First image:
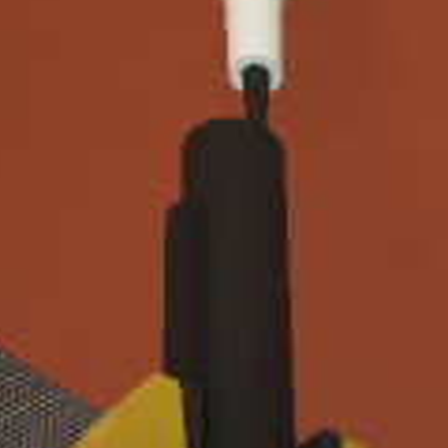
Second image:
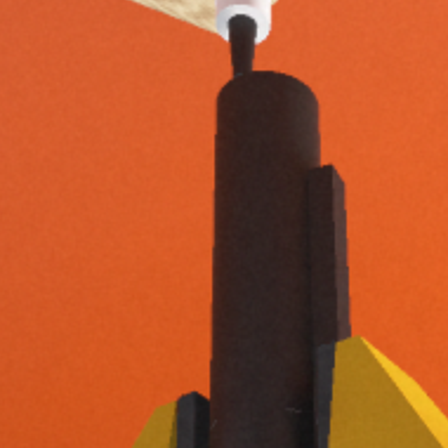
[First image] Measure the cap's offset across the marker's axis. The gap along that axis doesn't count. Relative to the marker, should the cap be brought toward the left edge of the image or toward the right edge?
It should be brought toward the right edge.
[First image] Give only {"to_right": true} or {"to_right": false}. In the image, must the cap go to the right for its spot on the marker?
{"to_right": true}
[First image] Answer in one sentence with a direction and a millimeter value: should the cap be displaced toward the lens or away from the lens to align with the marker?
It should be displaced 2.0 mm away from the lens.
